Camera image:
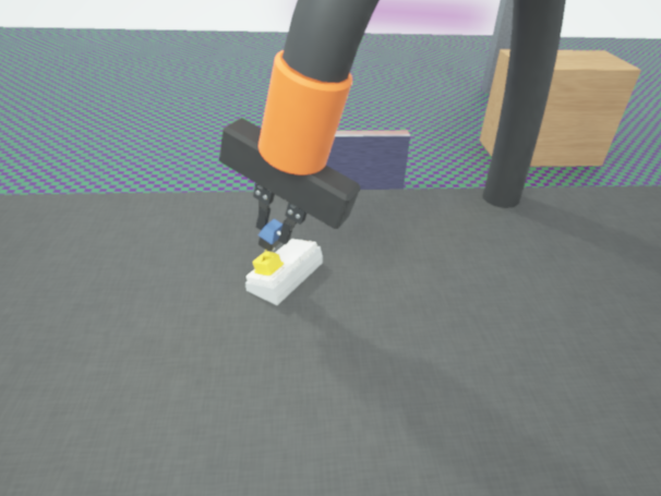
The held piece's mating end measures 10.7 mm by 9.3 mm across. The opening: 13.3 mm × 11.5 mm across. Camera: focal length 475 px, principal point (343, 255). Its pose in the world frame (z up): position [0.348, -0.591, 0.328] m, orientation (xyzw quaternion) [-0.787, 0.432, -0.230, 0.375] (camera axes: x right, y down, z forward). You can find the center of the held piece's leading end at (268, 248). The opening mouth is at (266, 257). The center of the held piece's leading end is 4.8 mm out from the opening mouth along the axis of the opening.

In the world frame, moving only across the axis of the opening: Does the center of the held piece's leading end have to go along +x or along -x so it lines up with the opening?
-x

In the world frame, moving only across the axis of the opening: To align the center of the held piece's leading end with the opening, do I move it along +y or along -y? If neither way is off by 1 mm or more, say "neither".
-y

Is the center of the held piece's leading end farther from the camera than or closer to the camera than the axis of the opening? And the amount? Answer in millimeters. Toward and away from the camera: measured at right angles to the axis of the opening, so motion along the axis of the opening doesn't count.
Hard to tell from this view: probably between 5.0 mm farther and 15.0 mm farther. A closer look or another angle would help.

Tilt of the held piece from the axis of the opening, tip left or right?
left

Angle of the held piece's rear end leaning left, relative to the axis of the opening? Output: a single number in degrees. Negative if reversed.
-21

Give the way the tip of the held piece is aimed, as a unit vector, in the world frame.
[0.00, 0.29, -0.96]

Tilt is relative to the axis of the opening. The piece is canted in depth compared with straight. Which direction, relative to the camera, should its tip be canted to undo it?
Toward the camera

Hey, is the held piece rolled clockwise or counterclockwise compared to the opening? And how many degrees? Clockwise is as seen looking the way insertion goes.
Can't tell exactly from this view: somewhere between 34° clockwise and 13° counterclockwise. A closer look or another angle would help.
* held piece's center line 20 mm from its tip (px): (271, 235)
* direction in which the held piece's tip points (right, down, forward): [-0.28, 0.66, 0.70]
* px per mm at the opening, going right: 1.0
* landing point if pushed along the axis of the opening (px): (269, 253)
